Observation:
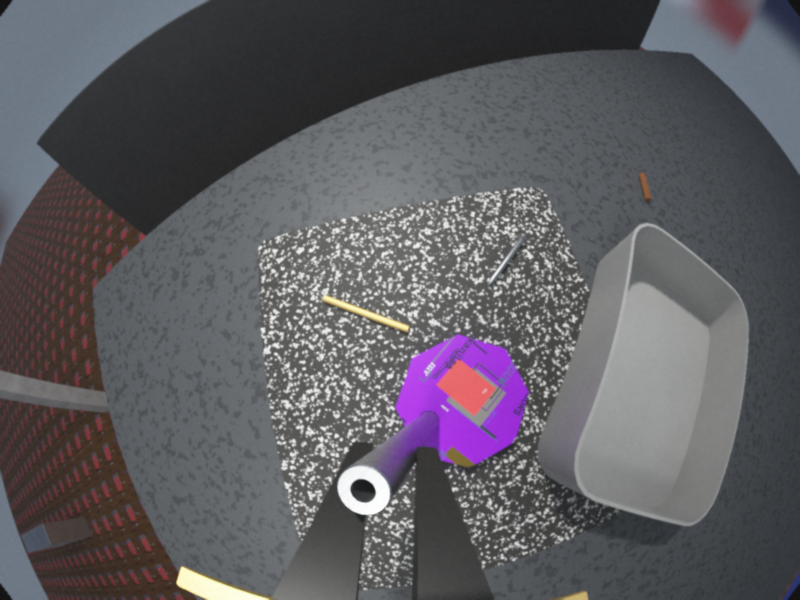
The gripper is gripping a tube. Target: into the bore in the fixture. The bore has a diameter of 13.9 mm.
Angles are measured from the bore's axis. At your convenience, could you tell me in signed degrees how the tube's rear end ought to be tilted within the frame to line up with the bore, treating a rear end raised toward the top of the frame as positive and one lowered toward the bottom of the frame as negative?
+3°
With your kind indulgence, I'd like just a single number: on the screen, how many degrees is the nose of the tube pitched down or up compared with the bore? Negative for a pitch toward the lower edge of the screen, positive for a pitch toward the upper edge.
+3°
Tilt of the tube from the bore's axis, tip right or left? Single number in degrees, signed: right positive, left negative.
9
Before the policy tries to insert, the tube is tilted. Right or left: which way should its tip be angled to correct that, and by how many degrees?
Left, 9 degrees
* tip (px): (428, 421)
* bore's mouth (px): (428, 421)
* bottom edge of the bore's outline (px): (428, 432)
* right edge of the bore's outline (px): (439, 421)
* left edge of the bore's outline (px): (417, 421)
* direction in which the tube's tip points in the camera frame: [0.21, 0.26, 0.94]
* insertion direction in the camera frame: [0.05, 0.31, 0.95]
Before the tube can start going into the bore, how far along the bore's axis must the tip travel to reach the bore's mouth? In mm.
Can't tell exactly when looking along the axis: about 0 to 13 mm. A look from the side would help.
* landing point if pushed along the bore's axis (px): (428, 421)
